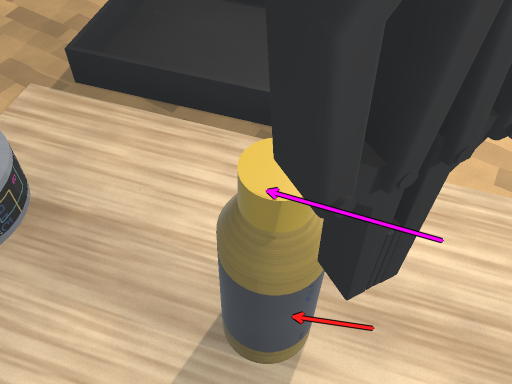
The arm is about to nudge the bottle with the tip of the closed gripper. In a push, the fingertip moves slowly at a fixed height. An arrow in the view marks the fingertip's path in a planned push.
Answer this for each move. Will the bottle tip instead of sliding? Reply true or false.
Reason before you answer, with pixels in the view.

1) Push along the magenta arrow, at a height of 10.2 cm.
Center of mass: (270, 269)
Path: (441, 240) to (268, 191)
The push is 10.2 cm up, and the edge of the base is 2.2 cm past the center of mass.
Tipping takes table friction over about 0.2, and most tables have more.
Answer: true
